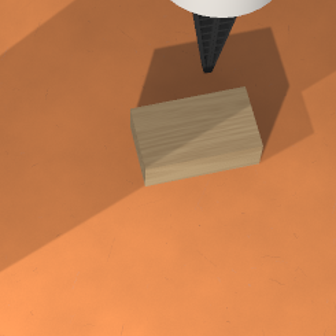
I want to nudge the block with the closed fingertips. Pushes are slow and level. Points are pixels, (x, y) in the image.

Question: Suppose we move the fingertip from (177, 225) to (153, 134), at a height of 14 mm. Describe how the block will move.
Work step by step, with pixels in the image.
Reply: In the image, it goes mostly up.
The center of mass is at (195, 136).
The push's line passes left of the center of mass.
Pushing up, left of the center of mass, turns it clockwise.
Answer: It slides, and turns clockwise by about 35° (seen from above).
